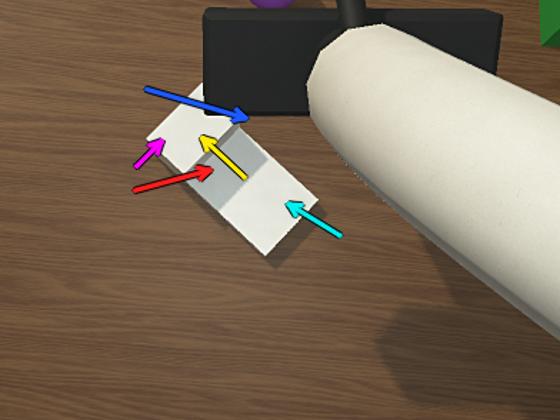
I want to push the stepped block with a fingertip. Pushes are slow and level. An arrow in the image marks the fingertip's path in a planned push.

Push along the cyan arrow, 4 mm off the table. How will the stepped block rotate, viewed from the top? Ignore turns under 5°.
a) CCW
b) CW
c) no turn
c

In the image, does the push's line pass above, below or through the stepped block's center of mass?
Through it

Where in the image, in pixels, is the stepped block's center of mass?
(215, 155)

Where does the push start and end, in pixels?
From (340, 235) to (289, 204)
